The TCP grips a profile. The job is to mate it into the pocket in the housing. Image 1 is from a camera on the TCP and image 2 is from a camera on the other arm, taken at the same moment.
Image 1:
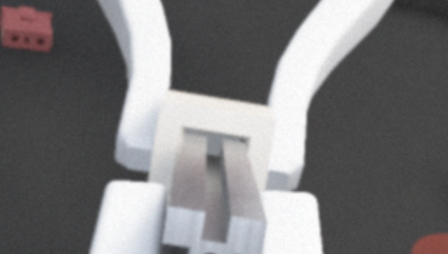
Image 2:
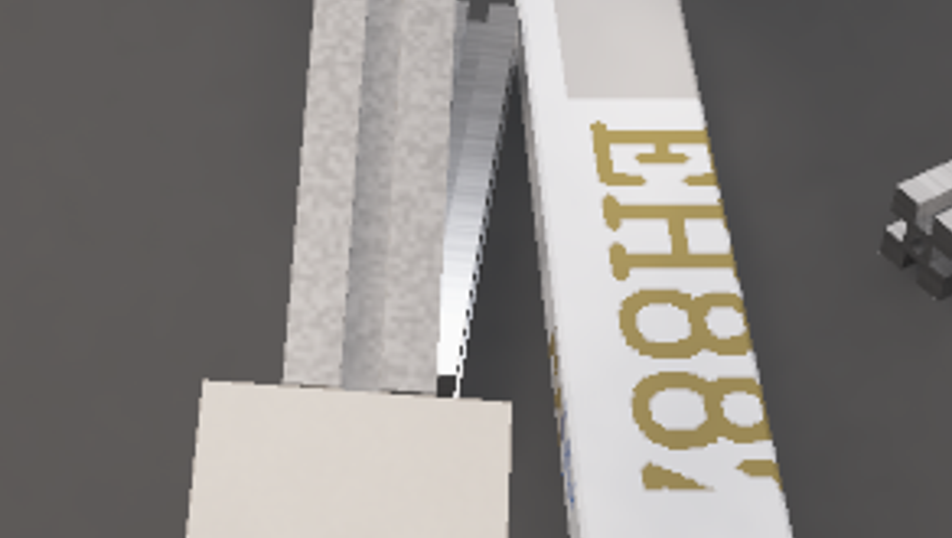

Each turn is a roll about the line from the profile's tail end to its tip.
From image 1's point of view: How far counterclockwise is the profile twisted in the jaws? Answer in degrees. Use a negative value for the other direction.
-6

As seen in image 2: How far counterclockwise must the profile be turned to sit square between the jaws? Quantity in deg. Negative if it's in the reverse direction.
-6

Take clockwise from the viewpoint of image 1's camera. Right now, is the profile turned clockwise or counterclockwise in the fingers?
clockwise
